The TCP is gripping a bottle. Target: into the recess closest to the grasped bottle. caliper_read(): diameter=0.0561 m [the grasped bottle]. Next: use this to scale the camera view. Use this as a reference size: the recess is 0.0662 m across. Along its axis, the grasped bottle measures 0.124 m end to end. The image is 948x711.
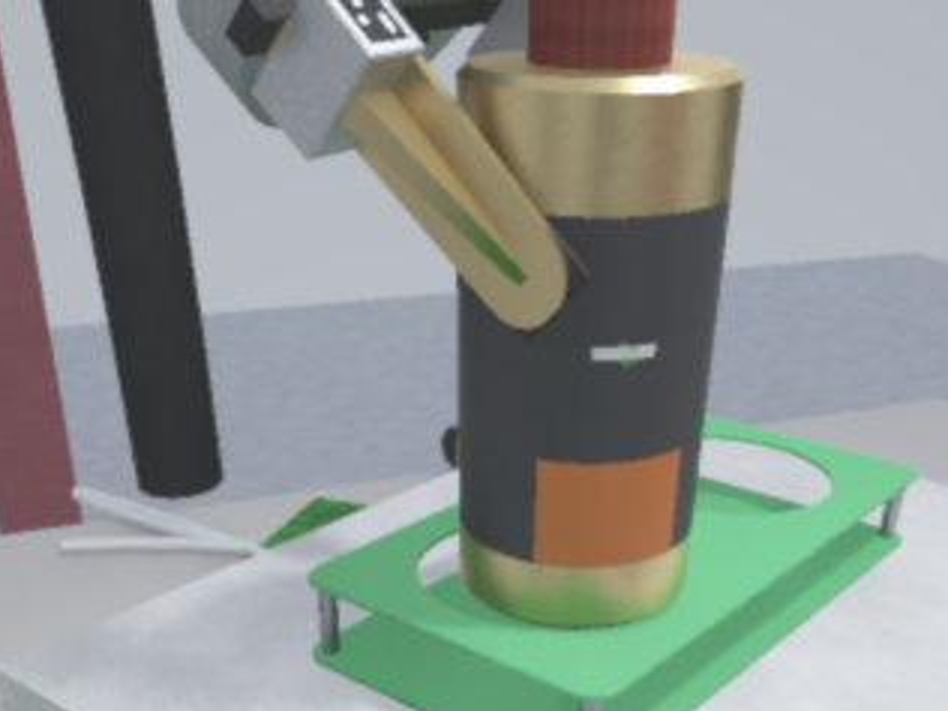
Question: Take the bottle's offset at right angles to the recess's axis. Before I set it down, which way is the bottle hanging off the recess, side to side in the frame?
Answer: Right

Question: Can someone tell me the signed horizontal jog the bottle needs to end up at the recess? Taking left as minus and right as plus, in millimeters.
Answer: -6 mm

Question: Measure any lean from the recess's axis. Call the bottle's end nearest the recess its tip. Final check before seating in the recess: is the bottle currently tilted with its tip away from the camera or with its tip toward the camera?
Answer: It is tilted with its tip 2° away from the camera.

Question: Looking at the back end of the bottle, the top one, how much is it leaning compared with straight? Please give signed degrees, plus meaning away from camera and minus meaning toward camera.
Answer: -2°

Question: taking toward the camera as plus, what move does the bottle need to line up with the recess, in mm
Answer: -6 mm

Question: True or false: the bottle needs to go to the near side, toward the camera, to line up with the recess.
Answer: False

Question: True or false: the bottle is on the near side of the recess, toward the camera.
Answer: True
